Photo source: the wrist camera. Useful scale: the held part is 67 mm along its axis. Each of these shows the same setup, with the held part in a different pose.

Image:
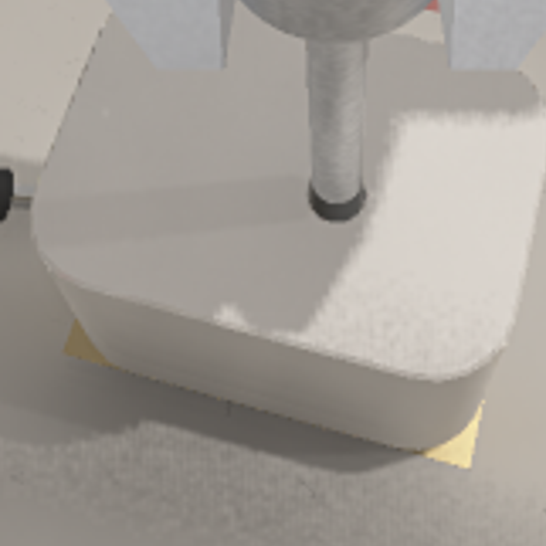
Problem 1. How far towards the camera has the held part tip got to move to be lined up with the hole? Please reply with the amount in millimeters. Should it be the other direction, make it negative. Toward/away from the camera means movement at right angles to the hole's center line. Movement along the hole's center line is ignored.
0.0
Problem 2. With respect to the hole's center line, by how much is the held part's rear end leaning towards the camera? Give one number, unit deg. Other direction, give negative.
0
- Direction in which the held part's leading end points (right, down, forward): [0.00, 0.53, 0.85]

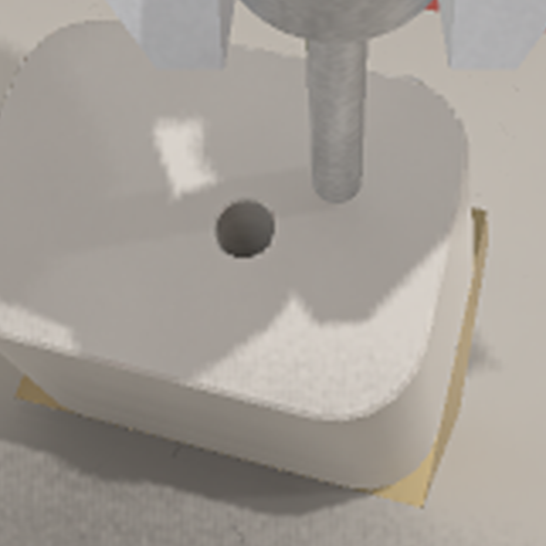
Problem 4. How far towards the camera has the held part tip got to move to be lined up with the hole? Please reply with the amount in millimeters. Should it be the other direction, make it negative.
0.8
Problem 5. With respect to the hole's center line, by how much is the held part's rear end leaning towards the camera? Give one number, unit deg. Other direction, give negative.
3
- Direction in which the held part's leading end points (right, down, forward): [0.00, 0.53, 0.85]

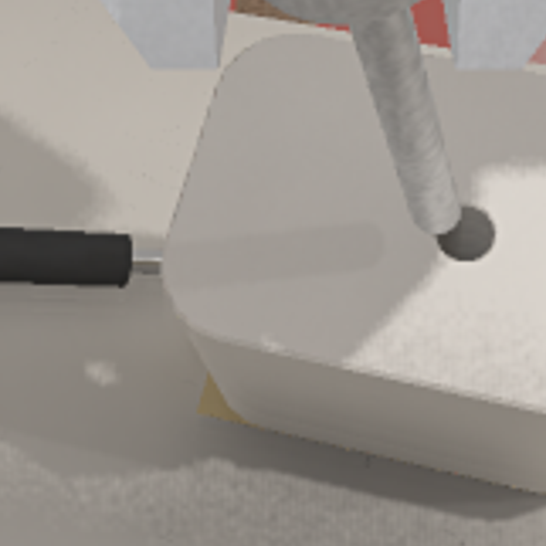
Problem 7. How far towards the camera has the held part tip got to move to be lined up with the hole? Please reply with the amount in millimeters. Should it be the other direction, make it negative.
-0.1
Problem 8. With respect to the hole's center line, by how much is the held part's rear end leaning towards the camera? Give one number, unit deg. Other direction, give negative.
-3
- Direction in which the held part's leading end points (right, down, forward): [0.19, 0.60, 0.78]

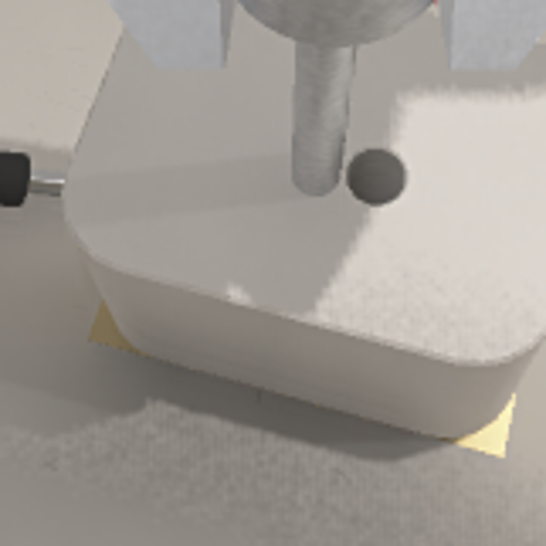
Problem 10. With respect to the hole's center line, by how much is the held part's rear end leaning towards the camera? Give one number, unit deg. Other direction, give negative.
1
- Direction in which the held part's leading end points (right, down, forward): [-0.04, 0.51, 0.86]

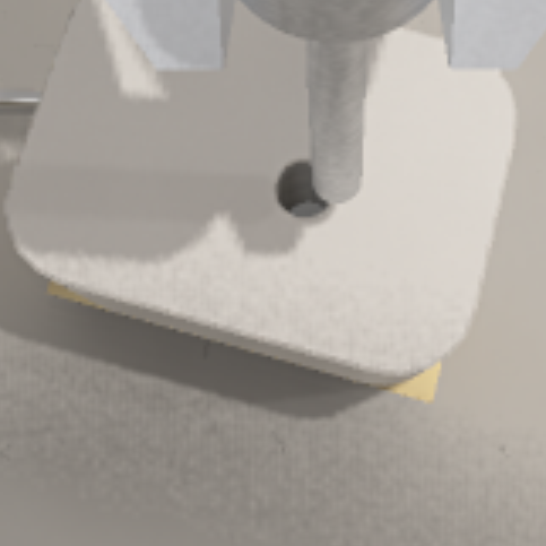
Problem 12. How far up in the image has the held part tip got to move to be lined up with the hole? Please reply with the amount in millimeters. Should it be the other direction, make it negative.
0.3
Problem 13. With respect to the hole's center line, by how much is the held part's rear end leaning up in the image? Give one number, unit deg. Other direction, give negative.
11
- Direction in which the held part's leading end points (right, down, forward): [0.00, 0.53, 0.85]

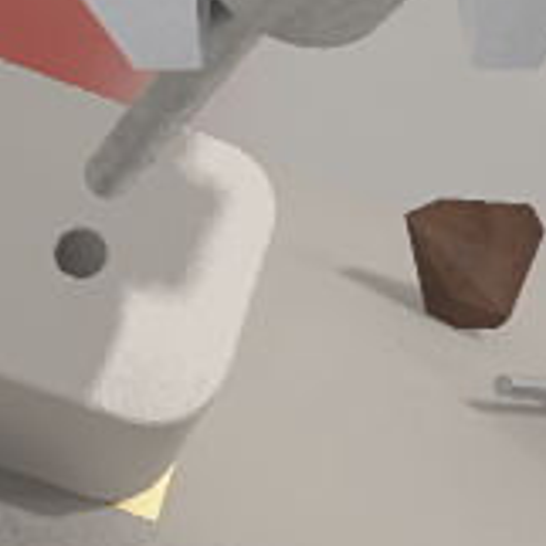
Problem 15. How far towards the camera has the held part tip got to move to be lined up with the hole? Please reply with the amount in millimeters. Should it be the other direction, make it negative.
-2.7
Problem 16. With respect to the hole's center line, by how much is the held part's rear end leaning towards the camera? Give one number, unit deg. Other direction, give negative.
1
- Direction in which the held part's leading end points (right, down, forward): [-0.43, 0.50, 0.76]

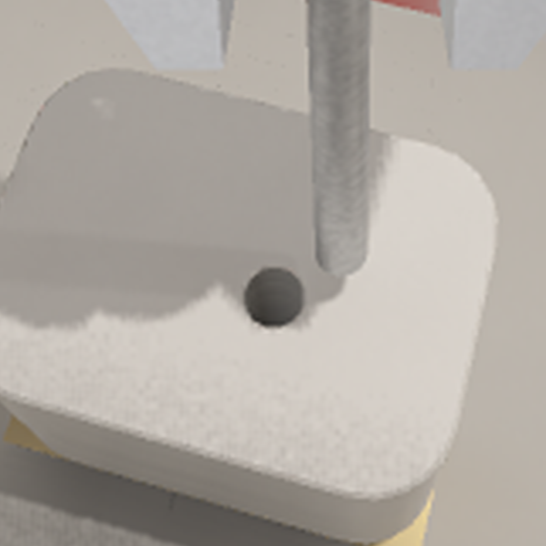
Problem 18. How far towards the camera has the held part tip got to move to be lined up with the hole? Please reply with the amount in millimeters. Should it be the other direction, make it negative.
2.2
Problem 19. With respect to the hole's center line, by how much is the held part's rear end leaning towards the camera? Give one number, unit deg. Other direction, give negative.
-14
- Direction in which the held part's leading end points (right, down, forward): [0.01, 0.71, 0.71]

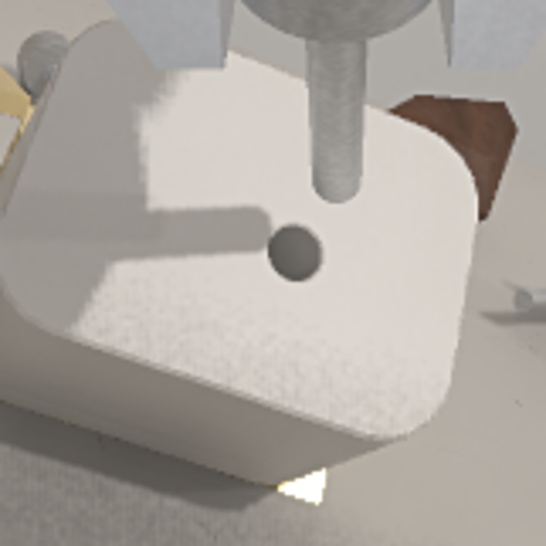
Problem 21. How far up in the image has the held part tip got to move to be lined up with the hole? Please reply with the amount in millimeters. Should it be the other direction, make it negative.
-4.1
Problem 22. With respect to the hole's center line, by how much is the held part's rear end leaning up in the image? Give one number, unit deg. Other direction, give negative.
2
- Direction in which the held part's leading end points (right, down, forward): [0.00, 0.53, 0.85]
